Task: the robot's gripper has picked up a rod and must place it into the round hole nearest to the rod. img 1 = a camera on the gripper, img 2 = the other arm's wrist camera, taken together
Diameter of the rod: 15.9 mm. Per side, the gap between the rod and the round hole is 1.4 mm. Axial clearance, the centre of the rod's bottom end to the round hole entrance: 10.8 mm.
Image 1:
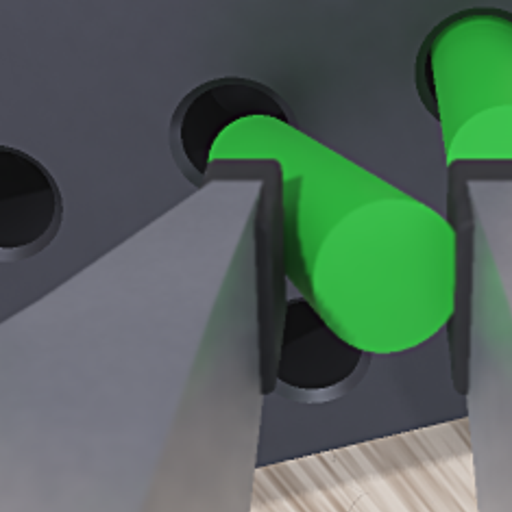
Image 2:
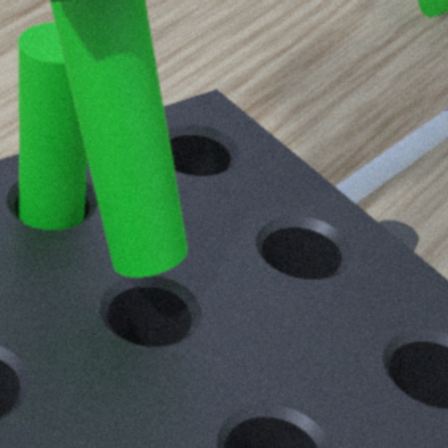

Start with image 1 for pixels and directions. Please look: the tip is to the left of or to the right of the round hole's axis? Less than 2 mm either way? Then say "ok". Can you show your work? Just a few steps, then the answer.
Tip at (257,164), round hole at (234,139)
Gap along the axis ≈ 10.8 mm
Pushed straight in, it lands at (263,139)
Its miss has a component of 27.7 px to the right
Scale that way ≈ 5.95 px/mm
Offset = 27.7 / 5.95 = 4.7 mm
Final answer: Right

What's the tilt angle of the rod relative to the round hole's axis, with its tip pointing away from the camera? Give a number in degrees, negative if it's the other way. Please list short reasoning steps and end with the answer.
Tip at (257,164)
50 mm back along its center line: (333,228)
If it were straight, that would be at (219,323)
The difference has a component of 106.8 px nearer to the camera
At about 7.39 px/mm, that's 106.8 / 7.39 = 14.5 mm
Its rear end leans asin(14.5 / 50) = 17° that way, so its tip points further from the camera
Final answer: +17

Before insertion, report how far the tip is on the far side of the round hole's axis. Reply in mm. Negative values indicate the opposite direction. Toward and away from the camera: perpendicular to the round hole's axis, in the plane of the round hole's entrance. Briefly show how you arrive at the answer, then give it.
Image 1: tip at (257,164), round hole at (234,139)
Image 2: tip at (149,256), round hole at (150,309)
Let g be the gap along the axis, d the offset away from image 1's camera, and s the offset to the right in image 1
s ≈ 4.7 mm
In image 1 it looks 2.7 mm out along the axis: 0.38 g + 0.92 d - 0.03 s = 2.7
In image 2 it looks 10.9 mm out along the axis: 0.73 g + 0.1 d + 0.68 s = 10.9
Solving: g = 10.7 mm, d = -1.3 mm
Final answer: -1.3
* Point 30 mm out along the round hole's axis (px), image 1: (212,214)
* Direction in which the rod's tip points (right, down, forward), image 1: [-0.28, -0.13, 0.95]
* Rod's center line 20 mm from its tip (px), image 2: (131,165)
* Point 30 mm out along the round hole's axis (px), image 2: (170,193)
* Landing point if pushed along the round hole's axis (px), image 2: (143,294)

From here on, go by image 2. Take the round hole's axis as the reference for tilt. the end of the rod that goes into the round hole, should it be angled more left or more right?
left

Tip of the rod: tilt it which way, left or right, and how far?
18° to the left
